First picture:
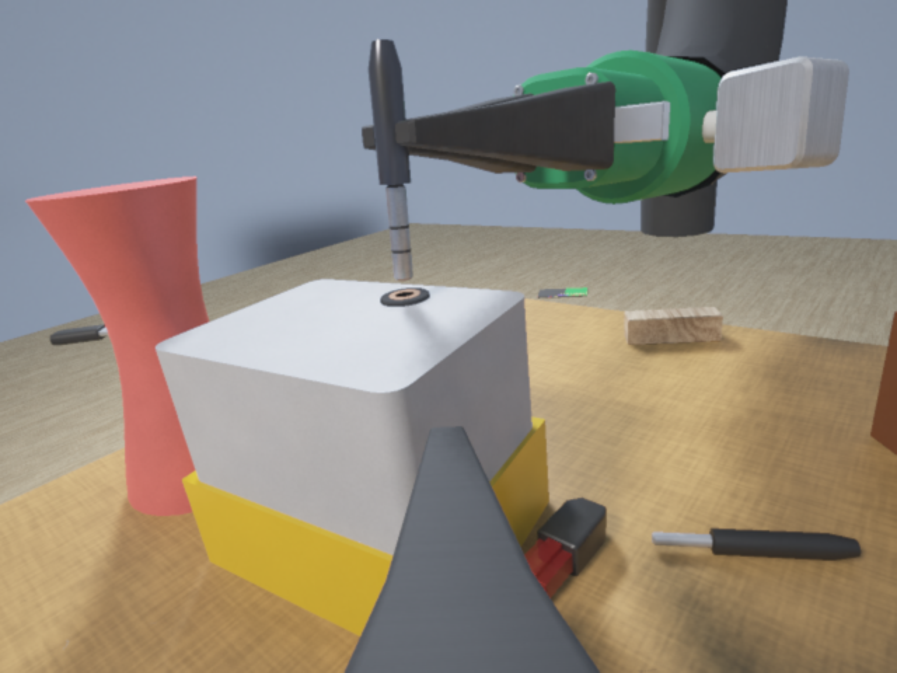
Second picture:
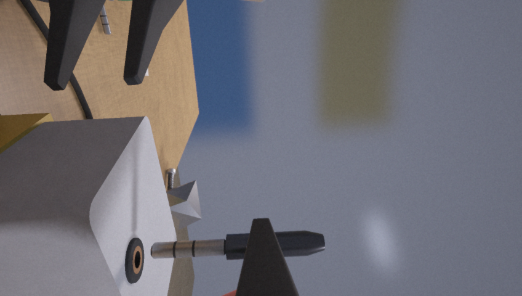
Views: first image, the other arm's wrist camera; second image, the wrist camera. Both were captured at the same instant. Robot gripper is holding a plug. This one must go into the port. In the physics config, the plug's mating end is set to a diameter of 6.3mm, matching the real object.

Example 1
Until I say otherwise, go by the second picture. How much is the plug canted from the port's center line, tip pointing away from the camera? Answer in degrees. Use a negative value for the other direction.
3.2
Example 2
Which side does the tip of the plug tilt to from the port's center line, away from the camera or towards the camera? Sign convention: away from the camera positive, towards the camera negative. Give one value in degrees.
3.2
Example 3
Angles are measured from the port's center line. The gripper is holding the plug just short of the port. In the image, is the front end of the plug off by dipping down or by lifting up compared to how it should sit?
up
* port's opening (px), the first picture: [404, 294]
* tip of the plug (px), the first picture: [403, 279]
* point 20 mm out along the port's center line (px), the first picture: [396, 234]
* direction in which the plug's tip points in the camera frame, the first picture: [0.06, 0.95, 0.31]
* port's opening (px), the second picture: [137, 259]
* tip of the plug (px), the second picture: [152, 250]
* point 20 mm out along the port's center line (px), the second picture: [188, 254]
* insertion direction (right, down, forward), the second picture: [-0.99, 0.07, -0.10]
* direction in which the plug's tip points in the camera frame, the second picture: [-1.00, 0.04, -0.03]
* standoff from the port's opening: 5.8 mm
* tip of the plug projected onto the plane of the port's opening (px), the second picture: [137, 252]
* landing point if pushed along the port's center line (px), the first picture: [406, 296]
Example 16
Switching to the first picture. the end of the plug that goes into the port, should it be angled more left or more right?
right
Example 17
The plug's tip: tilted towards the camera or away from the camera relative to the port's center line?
towards
